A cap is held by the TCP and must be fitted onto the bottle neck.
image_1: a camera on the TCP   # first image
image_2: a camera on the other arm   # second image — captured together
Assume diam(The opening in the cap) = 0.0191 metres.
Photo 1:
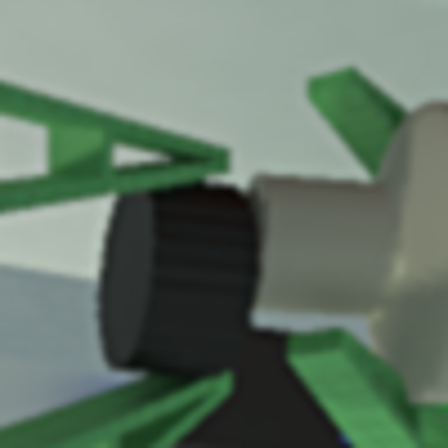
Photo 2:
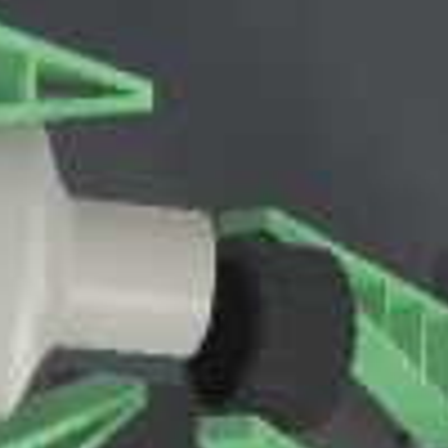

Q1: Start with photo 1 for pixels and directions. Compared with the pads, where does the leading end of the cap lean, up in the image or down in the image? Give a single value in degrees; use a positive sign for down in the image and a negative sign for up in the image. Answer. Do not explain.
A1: 9
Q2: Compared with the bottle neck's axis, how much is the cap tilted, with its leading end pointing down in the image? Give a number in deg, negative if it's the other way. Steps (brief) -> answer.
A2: Leading end at (222, 281)
10 mm back along its center line: (145, 273)
If it were straight, that would be at (142, 275)
The difference has a component of 2.1 px up in the image
At about 8.08 px/mm, that's 2.1 / 8.08 = 0.3 mm
Its tail end leans asin(0.3 / 10) = 2° that way, so its leading end points down in the image
Final answer: 2
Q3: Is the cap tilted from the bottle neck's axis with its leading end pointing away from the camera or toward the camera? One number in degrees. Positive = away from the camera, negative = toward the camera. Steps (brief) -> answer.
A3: If it were straight, the cap would be seen about 80° from end-on
It's seen about 70° from end-on
Its tail end leans 80 - 70 = 10° toward the camera, so its leading end points away from the camera
Final answer: 10
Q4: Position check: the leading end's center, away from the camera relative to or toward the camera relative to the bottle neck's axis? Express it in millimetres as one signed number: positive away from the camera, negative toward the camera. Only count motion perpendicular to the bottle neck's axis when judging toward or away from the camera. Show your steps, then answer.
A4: Leading end at (222, 281), bottle neck at (249, 241)
Gap along the axis ≈ 3.9 mm
Pushed straight on, it lands at (252, 283)
Its miss has a component of 5.8 px toward the camera
Scale that way ≈ 1.61 px/mm
Offset = 5.8 / 1.61 = 3.6 mm
Final answer: -3.6
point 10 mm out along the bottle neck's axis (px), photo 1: (172, 235)
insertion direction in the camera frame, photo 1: [0.99, 0.10, 0.08]
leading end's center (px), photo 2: (218, 333)
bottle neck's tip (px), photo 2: (197, 283)
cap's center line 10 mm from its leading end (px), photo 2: (288, 338)
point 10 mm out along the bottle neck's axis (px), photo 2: (274, 289)
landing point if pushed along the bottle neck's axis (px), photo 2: (188, 331)
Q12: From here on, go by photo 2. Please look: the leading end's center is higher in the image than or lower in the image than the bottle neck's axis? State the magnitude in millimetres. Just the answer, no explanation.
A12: lower, 6.0 mm
